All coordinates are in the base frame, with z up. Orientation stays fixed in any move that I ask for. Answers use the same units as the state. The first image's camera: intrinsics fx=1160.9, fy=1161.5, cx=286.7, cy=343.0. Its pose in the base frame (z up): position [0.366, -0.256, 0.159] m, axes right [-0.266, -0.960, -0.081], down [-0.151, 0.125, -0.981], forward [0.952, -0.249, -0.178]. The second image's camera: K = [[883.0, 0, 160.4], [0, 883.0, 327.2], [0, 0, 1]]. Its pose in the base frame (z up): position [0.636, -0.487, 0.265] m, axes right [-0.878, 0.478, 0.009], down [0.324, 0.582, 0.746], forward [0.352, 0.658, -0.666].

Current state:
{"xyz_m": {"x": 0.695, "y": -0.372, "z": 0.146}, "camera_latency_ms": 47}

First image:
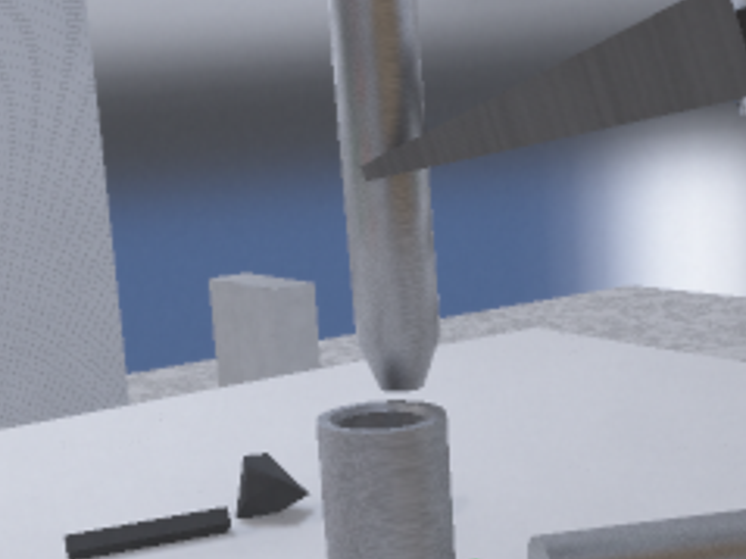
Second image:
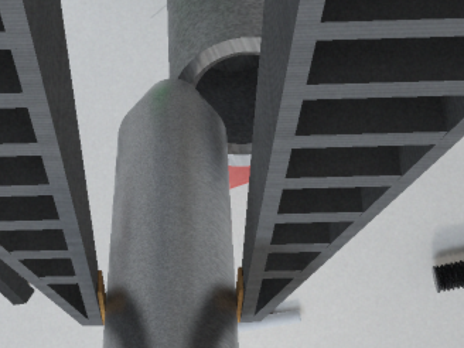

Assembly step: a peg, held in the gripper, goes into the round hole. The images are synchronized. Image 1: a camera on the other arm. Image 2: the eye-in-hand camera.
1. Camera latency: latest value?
47 ms
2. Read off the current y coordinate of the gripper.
-0.372
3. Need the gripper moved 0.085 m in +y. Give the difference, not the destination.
{"x": 0.000, "y": 0.085, "z": 0.000}
